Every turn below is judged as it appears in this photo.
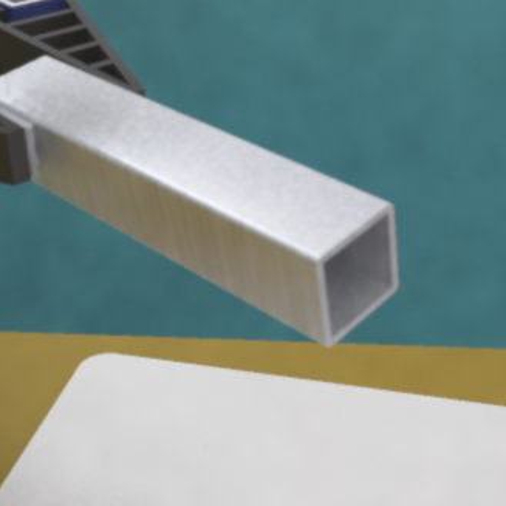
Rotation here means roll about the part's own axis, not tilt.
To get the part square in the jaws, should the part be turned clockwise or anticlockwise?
clockwise

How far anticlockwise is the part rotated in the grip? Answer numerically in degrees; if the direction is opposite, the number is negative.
10
